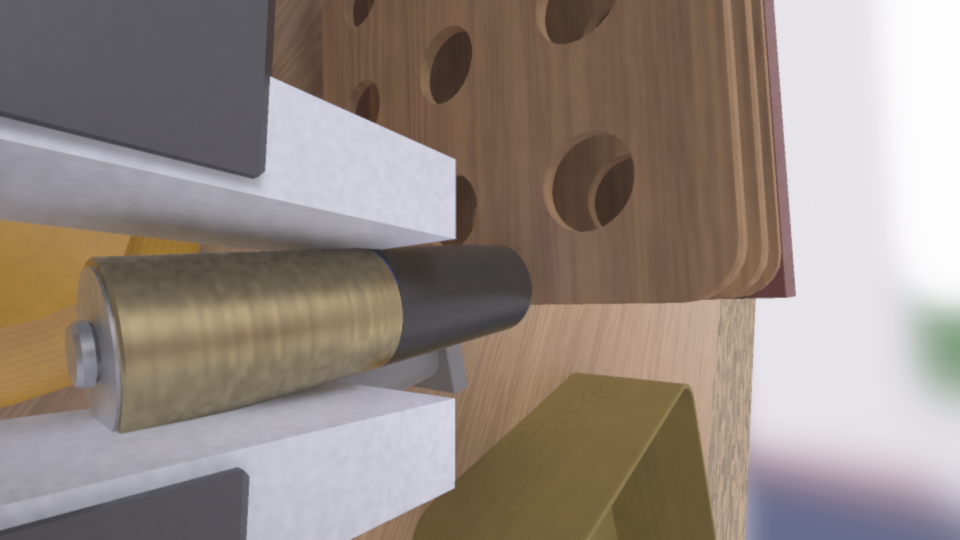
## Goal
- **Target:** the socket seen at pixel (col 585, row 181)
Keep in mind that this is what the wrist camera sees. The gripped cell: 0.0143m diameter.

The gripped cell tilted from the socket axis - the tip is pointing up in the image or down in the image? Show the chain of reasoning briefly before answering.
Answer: Tip at (496, 286)
50 mm back along its center line: (94, 352)
If it were straight, that would be at (87, 289)
The difference has a component of 52.6 px down in the image
At about 12.75 px/mm, that's 52.6 / 12.75 = 4.1 mm
Its back end leans asin(4.1 / 50) = 5° that way, so its tip points up in the image
Final answer: up
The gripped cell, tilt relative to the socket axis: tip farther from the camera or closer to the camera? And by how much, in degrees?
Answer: farther, 4°
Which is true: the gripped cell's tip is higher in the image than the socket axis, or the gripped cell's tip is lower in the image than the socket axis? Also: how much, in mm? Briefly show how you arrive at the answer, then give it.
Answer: Tip at (496, 286), socket at (585, 181)
Gap along the axis ≈ 2.3 mm
Pushed straight in, it lands at (504, 286)
Its miss has a component of 115.0 px down in the image
Scale that way ≈ 6.4 px/mm
Offset = 115.0 / 6.4 = 18.0 mm
Final answer: lower, 18.0 mm
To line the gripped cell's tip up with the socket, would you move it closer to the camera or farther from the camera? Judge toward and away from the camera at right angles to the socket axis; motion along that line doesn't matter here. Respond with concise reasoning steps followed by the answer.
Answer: Tip at (496, 286), socket at (585, 181)
Gap along the axis ≈ 2.3 mm
Pushed straight in, it lands at (504, 286)
Its miss has a component of 63.1 px farther from the camera
Scale that way ≈ 5.31 px/mm
Offset = 63.1 / 5.31 = 11.9 mm
Final answer: closer
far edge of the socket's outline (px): (543, 180)
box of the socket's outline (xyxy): [543, 130, 634, 231]
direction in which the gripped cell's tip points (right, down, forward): [0.63, -0.07, 0.77]
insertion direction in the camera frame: [0.67, 0.02, 0.74]
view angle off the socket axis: 31°
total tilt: 6°
